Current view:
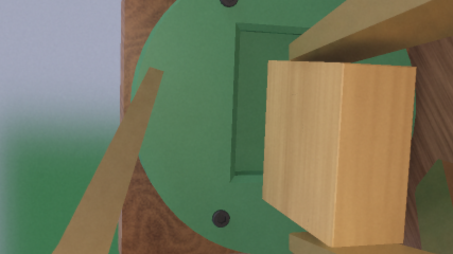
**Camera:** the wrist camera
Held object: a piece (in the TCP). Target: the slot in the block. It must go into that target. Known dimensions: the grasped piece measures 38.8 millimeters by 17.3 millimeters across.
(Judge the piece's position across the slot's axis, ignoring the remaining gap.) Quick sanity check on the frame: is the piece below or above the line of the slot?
Below
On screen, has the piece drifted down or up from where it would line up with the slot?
Down
